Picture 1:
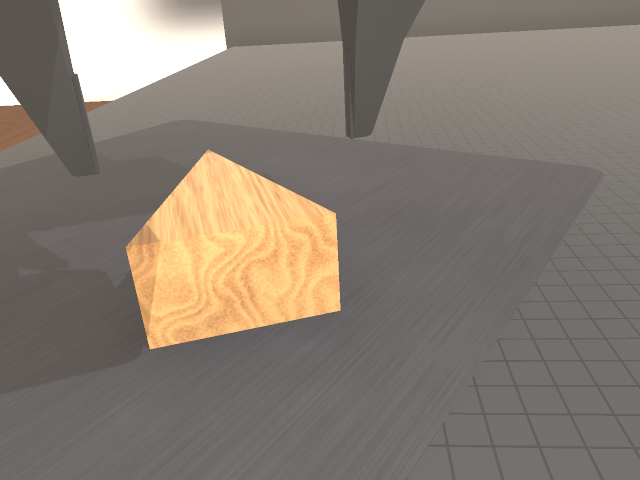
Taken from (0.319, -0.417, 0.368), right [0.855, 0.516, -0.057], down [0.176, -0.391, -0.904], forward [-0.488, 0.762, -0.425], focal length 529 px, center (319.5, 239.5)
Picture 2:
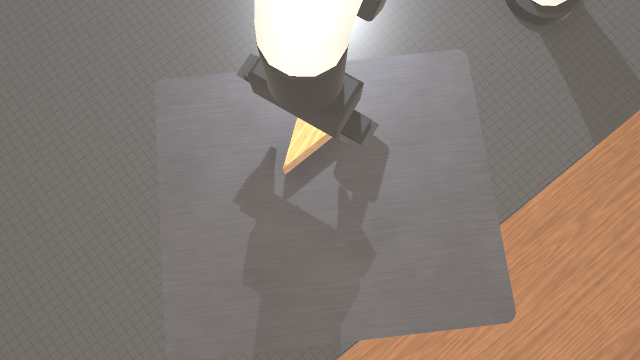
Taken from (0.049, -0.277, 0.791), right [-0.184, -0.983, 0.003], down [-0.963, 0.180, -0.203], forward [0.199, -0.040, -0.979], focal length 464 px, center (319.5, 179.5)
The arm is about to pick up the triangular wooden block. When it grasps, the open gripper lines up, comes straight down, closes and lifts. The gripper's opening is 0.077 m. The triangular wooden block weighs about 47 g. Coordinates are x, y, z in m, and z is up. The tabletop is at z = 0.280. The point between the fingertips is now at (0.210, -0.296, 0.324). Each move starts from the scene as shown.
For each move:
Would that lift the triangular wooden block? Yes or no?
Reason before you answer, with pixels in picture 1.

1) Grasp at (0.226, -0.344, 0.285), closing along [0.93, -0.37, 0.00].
Open fingertips: (128, 298) and (255, 445)
Their height above the table: 0.005 m
Way in: clear.
The fingers overlap it by 0.027 m from their tips.
They only catch its edge, so the first finger pushes it aside.
Answer: No

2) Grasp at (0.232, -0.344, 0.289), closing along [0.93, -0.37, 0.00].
Open fingertips: (138, 295) and (277, 446)
Their height above the table: 0.009 m
Way in: clear.
The fingers overlap it by 0.023 m from their tips.
They only catch its edge, so the first finger pushes it aside.
Answer: No

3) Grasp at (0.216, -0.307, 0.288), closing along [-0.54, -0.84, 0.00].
Open fingertips: (108, 311) and (341, 247)
Their height above the table: 0.008 m
Way in: clear.
The fingers overlap it by 0.024 m from their tips.
Width at the pads: 0.045 m
Once gripped, the pads press on it about 20° from head-on.
Weight: about 47 g
Center of mass: (230, 240), 0.011 m horizontally from the middle of where it's gripped
The pads can hold that.
Answer: Yes

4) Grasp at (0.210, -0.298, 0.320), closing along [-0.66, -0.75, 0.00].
Open fingertips: (95, 189) and (343, 153)
Their height above the table: 0.040 m
Way in: clear.
Between the pads: nothing. They close 0.008 m short of it.
Answer: No

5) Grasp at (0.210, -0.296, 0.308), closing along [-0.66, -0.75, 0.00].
Open fingertips: (112, 222) and (349, 183)
Their height above the table: 0.028 m
Way in: clear.
The fingers overlap it by 0.004 m from their tips.
Width at the pads: 0.037 m
Once gripped, the pads press on it about 20° from head-on.
Weight: about 47 g
Center of mass: (230, 240), 0.001 m horizontally from the middle of where it's gripped
The pads can hold that.
Answer: Yes

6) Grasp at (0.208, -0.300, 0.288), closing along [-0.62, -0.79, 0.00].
Open fingertips: (111, 289) and (338, 240)
Their height above the table: 0.008 m
Way in: clear.
The fingers overlap it by 0.024 m from their tips.
Width at the pads: 0.038 m
Once gripped, the pads press on it about 20° from head-on.
Weight: about 47 g
Center of mass: (230, 240), 0.001 m horizontally from the middle of where it's gripped
The pads can hold that.
Answer: Yes

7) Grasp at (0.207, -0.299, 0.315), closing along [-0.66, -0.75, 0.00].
Open fingertips: (90, 201) and (335, 165)
Their height above the table: 0.035 m
Way in: clear.
Between the pads: nothing. They close 0.003 m short of it.
Answer: No
